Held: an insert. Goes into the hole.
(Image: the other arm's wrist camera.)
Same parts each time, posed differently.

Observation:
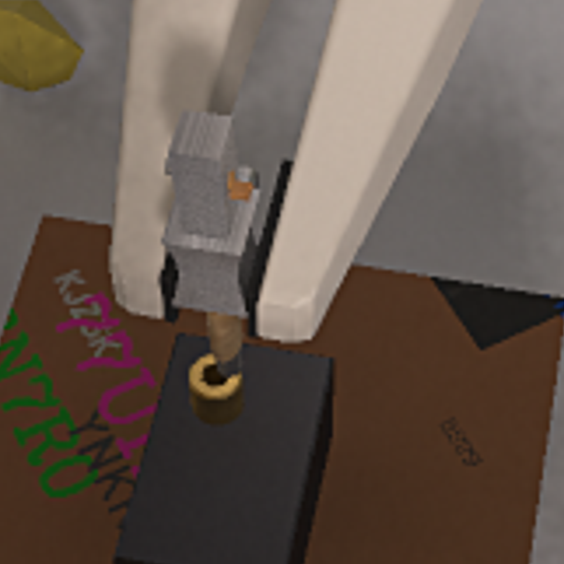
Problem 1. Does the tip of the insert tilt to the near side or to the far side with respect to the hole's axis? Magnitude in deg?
1° to the near side
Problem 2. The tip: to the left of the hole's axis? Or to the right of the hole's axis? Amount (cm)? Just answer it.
0.22 cm right
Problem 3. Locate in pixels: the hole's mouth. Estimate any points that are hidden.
(215, 374)

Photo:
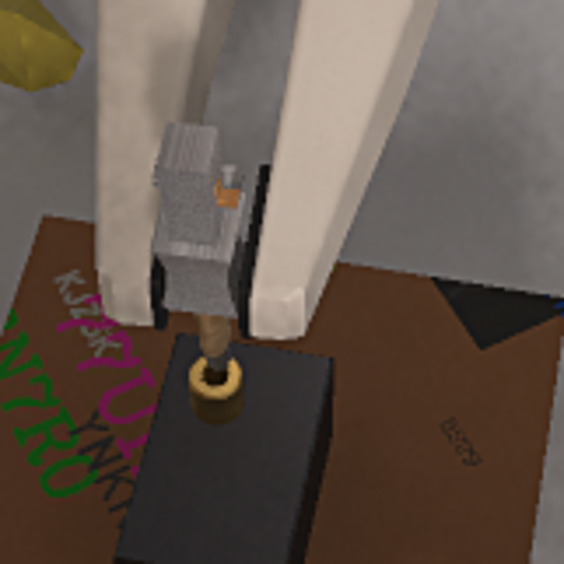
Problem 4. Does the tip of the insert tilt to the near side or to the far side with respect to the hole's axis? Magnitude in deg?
3° to the far side
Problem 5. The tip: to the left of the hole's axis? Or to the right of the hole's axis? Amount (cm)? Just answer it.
0.08 cm right
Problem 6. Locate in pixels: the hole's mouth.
(215, 374)

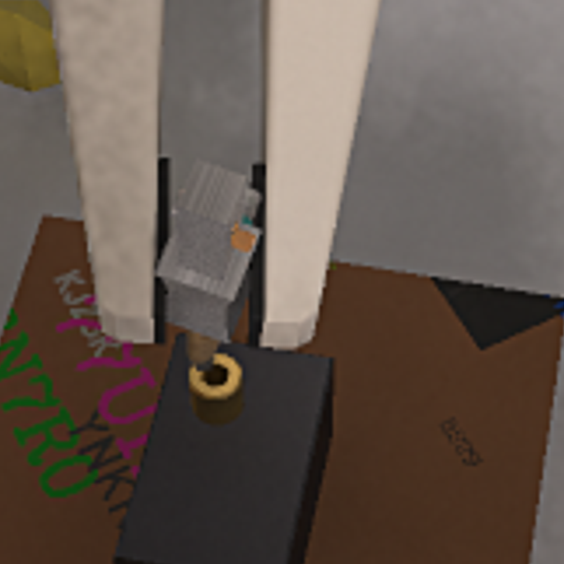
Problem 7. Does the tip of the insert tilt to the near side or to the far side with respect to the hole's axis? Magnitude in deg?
11° to the far side
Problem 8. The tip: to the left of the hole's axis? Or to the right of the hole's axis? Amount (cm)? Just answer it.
0.16 cm left
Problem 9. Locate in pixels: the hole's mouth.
(215, 374)

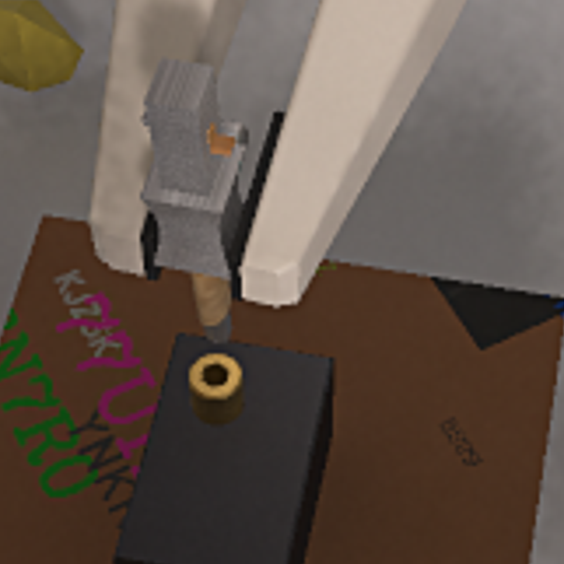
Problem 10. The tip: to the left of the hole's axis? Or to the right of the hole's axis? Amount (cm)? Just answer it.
0.11 cm right
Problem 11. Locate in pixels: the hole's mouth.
(215, 374)

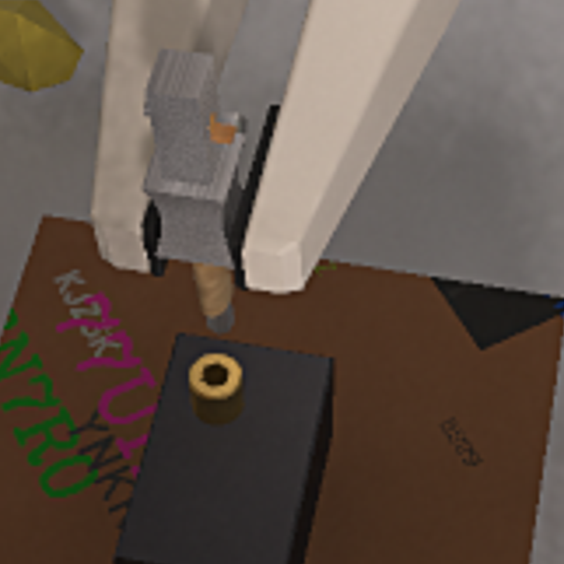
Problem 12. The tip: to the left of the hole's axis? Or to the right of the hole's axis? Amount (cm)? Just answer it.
0.15 cm right
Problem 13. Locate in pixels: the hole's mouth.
(215, 374)

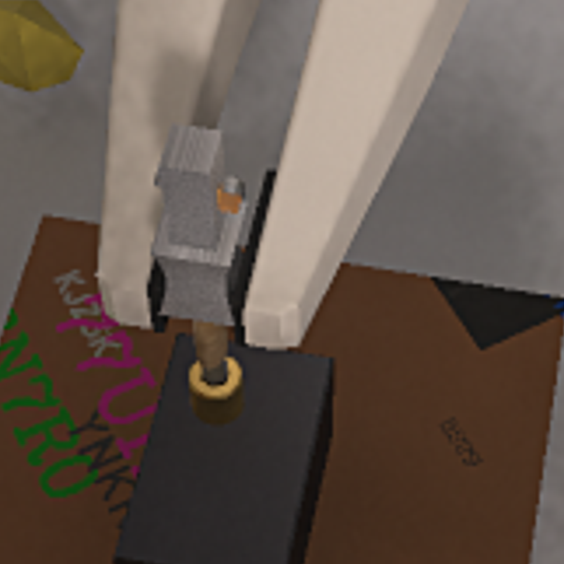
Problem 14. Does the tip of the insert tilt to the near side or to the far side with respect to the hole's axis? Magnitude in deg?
0°
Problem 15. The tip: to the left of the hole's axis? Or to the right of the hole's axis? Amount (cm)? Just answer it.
0.00 cm
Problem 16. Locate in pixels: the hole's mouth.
(215, 374)

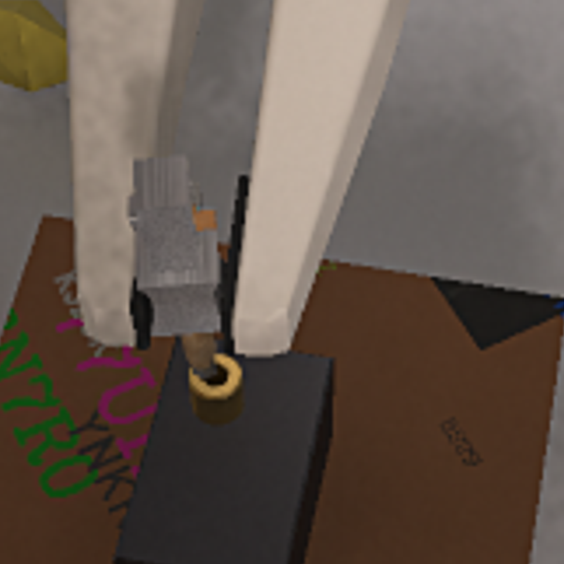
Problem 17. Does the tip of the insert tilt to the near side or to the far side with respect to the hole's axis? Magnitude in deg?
7° to the far side
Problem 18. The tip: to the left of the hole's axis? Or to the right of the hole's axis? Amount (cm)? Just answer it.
0.13 cm left
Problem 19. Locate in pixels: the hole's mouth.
(215, 374)

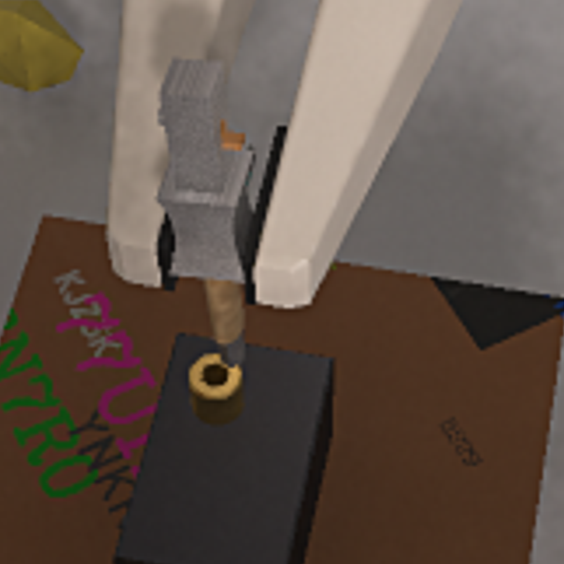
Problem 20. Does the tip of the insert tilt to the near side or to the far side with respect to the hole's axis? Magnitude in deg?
9° to the near side
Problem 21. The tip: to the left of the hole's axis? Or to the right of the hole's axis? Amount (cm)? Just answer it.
0.28 cm right
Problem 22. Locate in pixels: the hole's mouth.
(215, 374)
